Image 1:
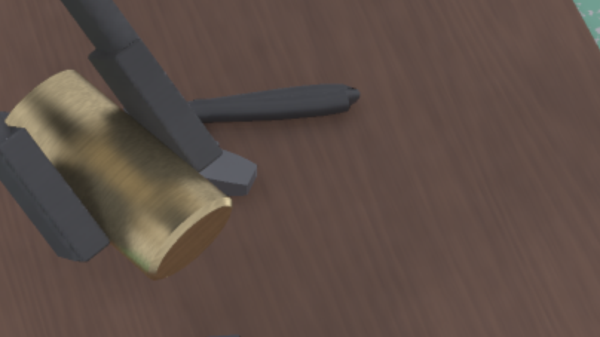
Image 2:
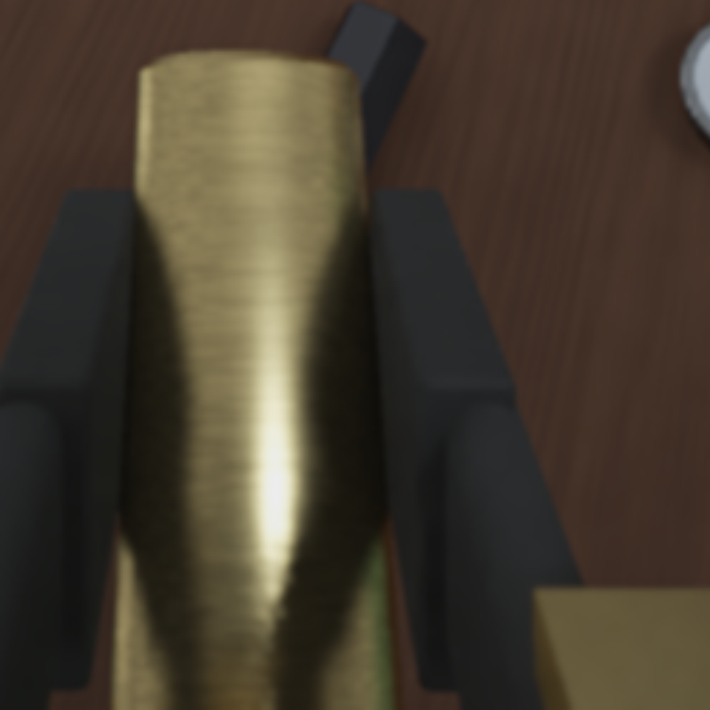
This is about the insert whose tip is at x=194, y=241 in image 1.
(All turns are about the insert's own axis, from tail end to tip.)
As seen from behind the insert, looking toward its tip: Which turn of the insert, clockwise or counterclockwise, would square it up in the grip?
counterclockwise
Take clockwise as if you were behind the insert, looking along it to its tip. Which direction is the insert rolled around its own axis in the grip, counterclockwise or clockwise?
clockwise
